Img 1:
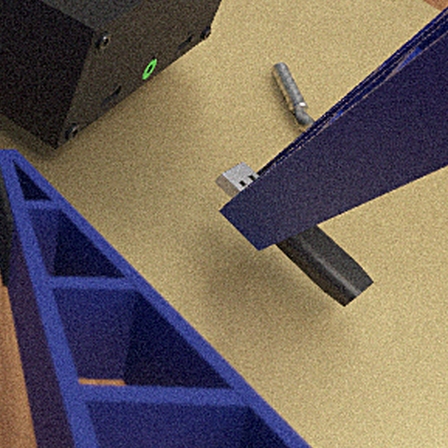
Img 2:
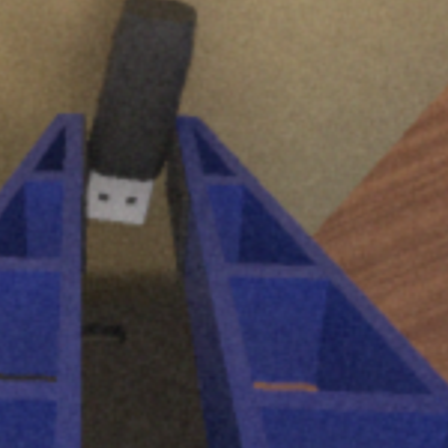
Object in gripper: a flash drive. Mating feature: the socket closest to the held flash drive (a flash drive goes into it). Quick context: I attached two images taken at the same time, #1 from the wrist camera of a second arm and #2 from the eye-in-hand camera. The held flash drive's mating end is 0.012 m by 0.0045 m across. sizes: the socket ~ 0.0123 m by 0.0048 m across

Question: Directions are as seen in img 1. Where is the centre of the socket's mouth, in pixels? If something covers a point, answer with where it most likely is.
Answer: (110,97)
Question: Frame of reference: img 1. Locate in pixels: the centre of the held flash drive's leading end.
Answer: (228,171)
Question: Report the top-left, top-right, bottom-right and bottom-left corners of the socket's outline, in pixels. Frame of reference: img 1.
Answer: (103,98), (122,84), (118,95), (99,109)
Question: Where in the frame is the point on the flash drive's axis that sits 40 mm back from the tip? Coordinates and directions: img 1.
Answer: (339,276)
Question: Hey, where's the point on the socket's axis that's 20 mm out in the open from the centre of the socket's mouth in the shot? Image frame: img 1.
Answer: (163,128)
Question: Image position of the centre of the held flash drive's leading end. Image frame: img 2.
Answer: (111,213)
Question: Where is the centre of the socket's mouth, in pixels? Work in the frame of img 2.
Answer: (97,333)
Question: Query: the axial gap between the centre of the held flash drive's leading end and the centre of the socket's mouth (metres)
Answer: 0.0433 m
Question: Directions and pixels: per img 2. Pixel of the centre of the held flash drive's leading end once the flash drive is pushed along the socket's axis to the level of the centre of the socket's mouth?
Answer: (105,332)
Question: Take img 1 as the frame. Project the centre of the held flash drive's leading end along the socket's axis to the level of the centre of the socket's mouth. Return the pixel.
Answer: (107,99)
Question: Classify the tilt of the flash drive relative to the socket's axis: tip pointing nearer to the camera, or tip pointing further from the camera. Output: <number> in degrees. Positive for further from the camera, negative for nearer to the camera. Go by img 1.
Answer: 1.0
